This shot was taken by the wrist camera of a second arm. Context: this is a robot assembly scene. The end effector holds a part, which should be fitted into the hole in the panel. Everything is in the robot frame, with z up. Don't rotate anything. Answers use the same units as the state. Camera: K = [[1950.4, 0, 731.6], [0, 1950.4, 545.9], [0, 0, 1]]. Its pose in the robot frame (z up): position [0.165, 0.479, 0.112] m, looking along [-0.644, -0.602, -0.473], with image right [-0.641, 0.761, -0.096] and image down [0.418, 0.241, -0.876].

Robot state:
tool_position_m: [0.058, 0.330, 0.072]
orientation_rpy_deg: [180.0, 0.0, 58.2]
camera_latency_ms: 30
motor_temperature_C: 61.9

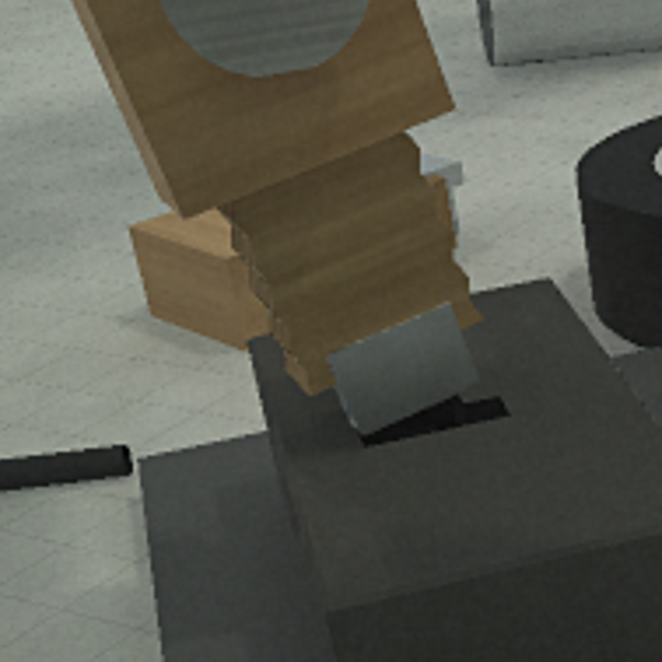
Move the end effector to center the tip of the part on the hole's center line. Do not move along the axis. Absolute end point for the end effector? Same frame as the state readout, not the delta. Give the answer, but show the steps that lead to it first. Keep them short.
Now at [0.058, 0.330, 0.072]
Move by [-0.002, 0.000, 0.000]
x: 0.058 - 0.002 = 0.056
y: 0.330 + 0.000 = 0.330
z: 0.072 + 0.000 = 0.072
Answer: [0.056, 0.330, 0.072]
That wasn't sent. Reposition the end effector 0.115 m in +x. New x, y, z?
[0.173, 0.330, 0.072]
